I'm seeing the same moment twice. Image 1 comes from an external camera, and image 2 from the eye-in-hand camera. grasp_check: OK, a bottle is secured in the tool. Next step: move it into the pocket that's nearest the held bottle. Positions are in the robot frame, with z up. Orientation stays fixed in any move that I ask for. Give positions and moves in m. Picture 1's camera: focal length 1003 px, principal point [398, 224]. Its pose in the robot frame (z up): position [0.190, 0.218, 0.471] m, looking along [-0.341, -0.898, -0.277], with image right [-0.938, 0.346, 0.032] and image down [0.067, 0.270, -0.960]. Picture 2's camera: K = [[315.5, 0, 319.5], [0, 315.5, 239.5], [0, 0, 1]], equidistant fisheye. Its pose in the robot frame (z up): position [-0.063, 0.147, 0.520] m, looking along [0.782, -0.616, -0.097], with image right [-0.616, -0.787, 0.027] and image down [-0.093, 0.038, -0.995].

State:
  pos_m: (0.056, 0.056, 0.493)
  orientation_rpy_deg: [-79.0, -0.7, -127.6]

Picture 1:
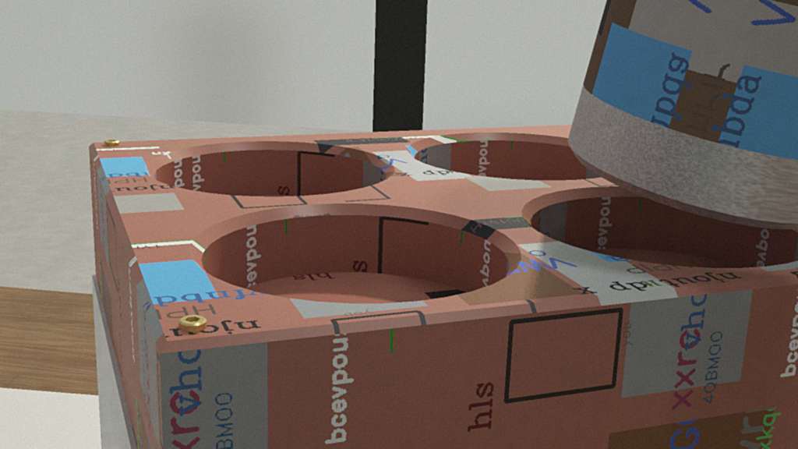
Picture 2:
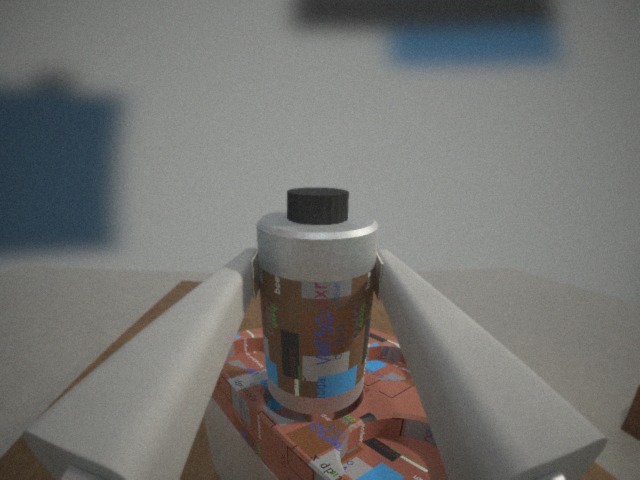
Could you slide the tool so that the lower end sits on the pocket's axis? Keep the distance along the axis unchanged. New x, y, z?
(0.060, 0.055, 0.493)
